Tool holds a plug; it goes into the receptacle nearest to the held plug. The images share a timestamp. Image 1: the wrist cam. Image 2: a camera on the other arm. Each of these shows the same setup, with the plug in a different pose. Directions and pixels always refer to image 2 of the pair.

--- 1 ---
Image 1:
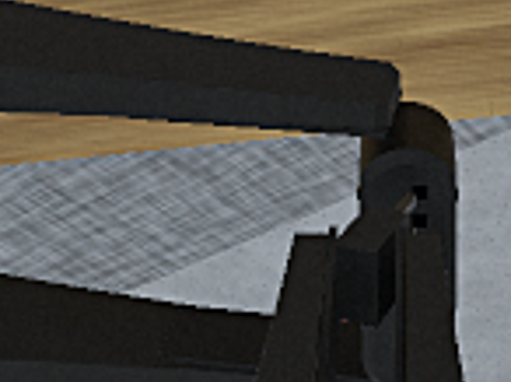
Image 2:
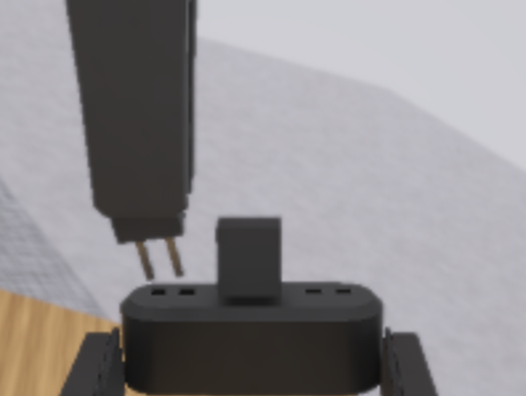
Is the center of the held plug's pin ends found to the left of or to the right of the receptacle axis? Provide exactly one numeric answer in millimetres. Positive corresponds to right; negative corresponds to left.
-1.1

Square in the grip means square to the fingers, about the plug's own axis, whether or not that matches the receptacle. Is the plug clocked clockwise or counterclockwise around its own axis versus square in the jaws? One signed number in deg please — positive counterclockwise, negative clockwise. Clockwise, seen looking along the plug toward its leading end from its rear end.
-1

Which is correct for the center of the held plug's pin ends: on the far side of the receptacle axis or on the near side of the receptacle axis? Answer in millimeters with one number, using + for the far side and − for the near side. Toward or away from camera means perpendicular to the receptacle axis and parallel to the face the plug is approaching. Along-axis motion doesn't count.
-0.9

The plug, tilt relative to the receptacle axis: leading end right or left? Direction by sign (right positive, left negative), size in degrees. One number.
10

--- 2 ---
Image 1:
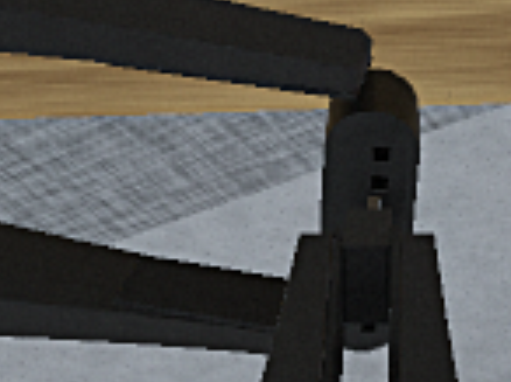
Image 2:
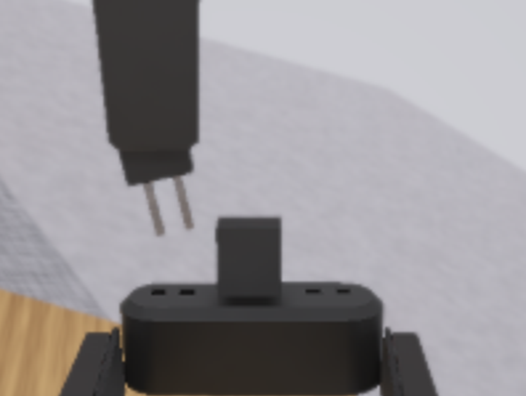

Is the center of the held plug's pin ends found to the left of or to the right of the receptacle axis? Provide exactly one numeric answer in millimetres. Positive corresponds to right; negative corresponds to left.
1.0

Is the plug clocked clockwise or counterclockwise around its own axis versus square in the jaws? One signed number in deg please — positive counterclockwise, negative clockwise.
0

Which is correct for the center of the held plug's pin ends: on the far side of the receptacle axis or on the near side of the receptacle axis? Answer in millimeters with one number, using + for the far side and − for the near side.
-0.8

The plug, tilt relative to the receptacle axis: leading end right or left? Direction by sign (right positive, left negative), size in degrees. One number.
11
